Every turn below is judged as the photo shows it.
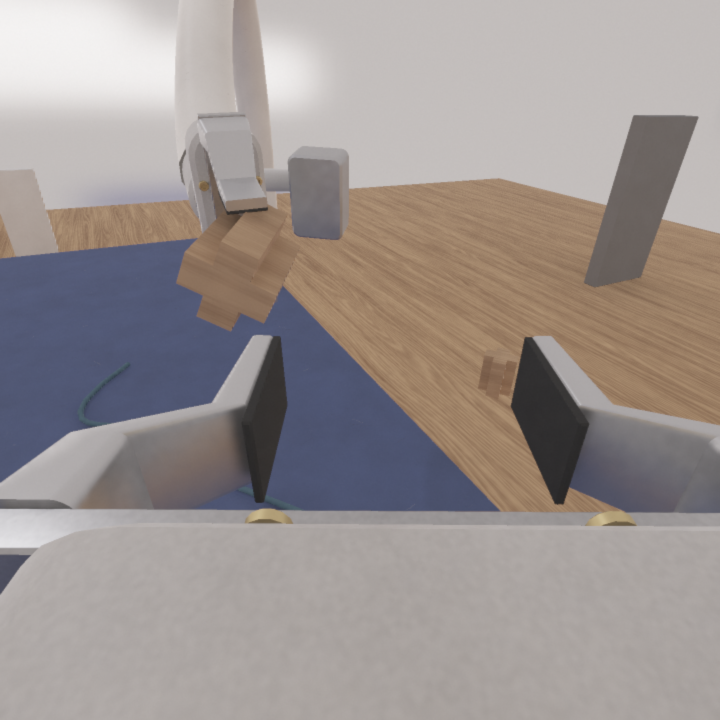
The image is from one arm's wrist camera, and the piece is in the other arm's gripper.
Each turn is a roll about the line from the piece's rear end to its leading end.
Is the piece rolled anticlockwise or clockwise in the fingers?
Clockwise
